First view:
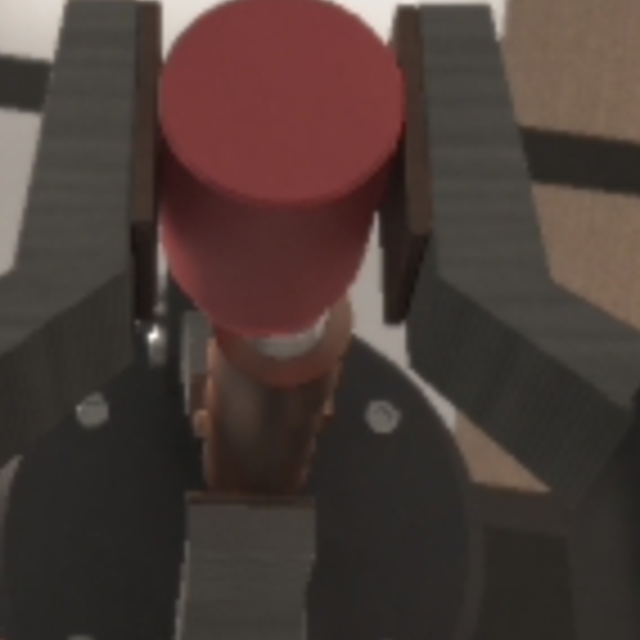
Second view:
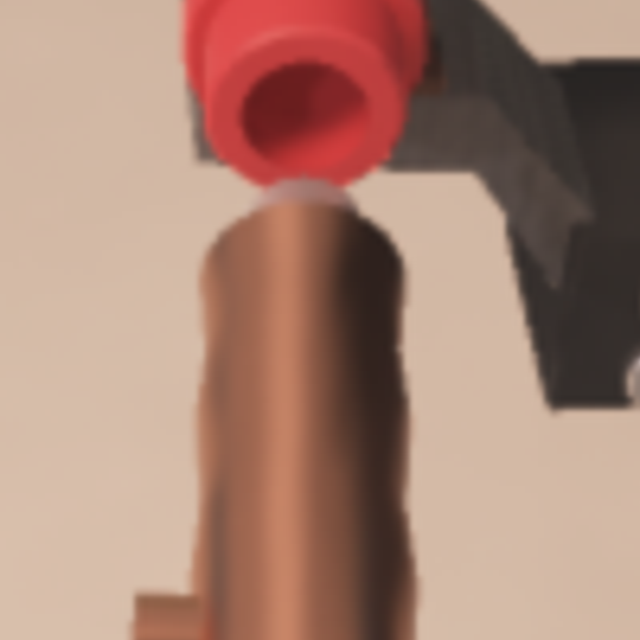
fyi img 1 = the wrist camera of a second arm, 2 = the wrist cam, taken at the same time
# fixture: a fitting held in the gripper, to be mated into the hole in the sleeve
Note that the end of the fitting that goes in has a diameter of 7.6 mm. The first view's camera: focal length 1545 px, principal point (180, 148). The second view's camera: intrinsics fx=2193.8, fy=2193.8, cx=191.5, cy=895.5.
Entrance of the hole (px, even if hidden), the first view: (260, 263)
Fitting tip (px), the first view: (285, 294)
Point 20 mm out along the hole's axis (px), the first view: (250, 344)
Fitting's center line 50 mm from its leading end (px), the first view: (257, 447)
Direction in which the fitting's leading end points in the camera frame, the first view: [0.00, -0.43, -0.90]
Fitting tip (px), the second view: (302, 225)
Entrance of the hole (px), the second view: (305, 117)
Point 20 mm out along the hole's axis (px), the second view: (307, 340)
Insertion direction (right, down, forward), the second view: [0.02, -0.84, 0.54]
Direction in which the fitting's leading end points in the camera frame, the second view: [0.03, -0.84, 0.55]
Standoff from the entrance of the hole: 7 mm
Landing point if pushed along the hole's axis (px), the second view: (301, 149)
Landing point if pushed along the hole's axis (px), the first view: (290, 263)

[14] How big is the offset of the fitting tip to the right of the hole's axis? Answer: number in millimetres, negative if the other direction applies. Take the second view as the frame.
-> 0

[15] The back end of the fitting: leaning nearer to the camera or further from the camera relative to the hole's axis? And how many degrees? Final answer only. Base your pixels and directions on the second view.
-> Nearer, 0.3 degrees

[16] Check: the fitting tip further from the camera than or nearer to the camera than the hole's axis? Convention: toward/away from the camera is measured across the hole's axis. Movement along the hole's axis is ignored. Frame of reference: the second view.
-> Further

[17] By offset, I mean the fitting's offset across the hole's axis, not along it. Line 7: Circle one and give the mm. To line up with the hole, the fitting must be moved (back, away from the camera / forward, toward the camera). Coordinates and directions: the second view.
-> Forward, toward the camera, 2 mm

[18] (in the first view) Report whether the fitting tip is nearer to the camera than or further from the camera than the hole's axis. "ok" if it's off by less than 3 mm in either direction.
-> ok
